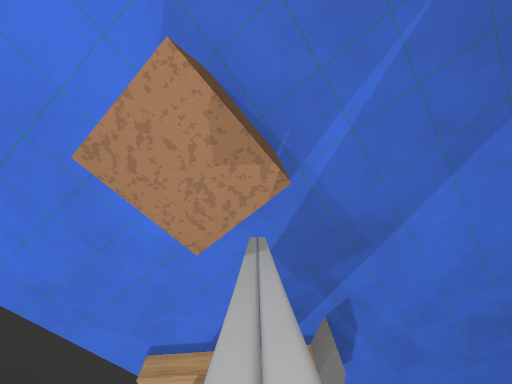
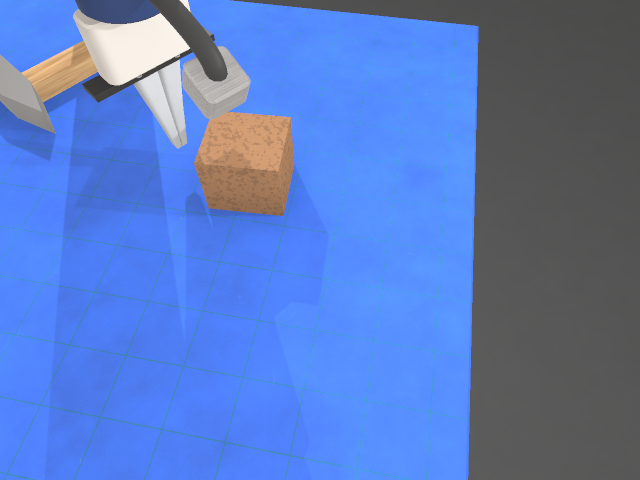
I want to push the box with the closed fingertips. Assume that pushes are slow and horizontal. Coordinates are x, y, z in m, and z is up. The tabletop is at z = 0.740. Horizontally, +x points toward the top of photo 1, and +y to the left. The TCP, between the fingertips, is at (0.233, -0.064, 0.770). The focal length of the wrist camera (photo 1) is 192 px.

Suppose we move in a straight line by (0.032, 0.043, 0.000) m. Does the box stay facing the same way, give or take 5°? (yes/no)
no

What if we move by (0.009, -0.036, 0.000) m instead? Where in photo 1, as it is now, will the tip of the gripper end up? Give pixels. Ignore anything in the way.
(309, 230)

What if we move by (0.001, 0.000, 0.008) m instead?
(257, 247)

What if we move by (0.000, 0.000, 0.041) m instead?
(259, 292)
